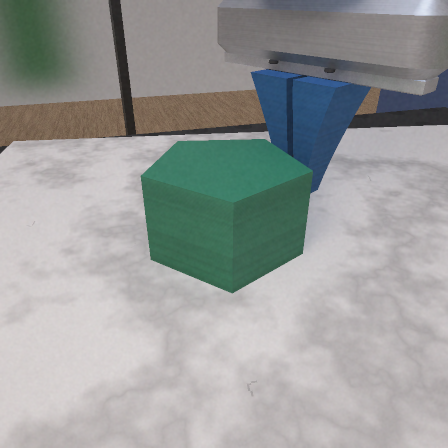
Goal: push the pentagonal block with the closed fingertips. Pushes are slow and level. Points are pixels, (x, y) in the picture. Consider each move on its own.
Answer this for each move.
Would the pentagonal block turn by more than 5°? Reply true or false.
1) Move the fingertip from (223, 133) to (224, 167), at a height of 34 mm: false
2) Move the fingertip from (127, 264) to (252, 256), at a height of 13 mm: true
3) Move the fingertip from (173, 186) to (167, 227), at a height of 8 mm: true
